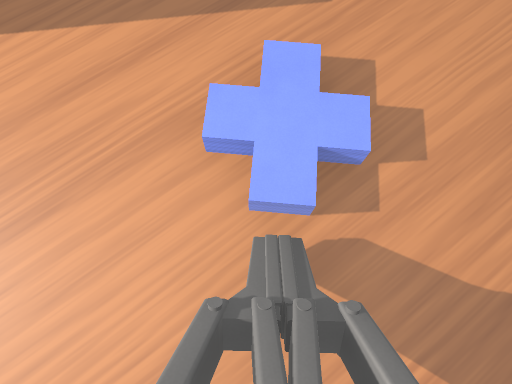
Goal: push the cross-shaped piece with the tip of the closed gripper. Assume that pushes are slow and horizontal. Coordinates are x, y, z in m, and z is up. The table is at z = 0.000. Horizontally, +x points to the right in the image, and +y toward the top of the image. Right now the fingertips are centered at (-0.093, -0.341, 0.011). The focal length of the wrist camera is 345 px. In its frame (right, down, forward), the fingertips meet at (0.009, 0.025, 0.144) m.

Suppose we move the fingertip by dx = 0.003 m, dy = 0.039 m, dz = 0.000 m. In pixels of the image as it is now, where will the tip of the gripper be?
(282, 165)

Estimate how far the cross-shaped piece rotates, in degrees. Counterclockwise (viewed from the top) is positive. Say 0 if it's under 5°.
0

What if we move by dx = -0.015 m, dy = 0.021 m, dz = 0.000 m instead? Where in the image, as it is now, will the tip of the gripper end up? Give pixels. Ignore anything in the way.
(242, 202)

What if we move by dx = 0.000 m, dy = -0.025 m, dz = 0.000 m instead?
(277, 314)

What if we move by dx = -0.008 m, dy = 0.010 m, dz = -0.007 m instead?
(256, 232)
